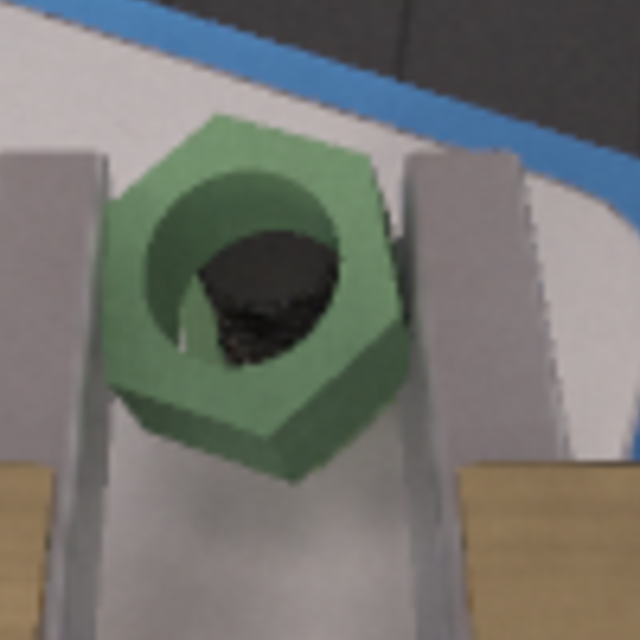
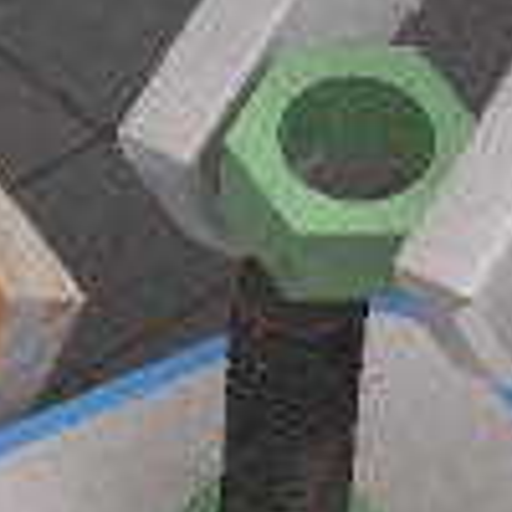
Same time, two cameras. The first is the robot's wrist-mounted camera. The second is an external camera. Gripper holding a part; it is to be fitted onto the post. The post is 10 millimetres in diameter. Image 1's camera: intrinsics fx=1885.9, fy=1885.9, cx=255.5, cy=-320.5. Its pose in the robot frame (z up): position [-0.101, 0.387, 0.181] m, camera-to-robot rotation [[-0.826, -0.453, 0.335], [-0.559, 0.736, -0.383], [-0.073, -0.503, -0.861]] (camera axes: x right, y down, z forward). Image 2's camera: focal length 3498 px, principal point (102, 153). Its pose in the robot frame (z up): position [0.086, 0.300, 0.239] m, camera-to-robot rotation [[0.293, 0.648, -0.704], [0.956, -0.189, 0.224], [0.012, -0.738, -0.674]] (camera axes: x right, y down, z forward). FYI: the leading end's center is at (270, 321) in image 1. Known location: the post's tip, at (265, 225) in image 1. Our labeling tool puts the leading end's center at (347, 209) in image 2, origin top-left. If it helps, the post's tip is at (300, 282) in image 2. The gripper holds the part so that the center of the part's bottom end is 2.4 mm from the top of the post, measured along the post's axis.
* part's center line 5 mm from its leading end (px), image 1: (253, 289)
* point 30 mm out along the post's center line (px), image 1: (220, 62)
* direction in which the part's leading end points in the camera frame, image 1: [0.20, 0.62, 0.76]
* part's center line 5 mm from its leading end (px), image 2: (352, 167)
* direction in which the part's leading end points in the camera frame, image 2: [-0.01, 0.59, 0.81]
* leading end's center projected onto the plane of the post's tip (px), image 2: (345, 233)
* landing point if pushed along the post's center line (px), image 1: (273, 330)

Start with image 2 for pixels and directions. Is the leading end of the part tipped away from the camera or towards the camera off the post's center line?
away

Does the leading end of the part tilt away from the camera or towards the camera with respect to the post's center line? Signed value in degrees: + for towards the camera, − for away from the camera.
-11

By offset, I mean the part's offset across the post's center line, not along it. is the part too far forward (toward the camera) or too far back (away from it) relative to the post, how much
too far back, 5.4 mm

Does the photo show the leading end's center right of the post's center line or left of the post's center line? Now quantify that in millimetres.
2.9 mm right

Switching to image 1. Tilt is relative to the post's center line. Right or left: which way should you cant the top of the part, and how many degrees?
Right, 7 degrees

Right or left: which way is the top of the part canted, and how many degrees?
Left, 7 degrees
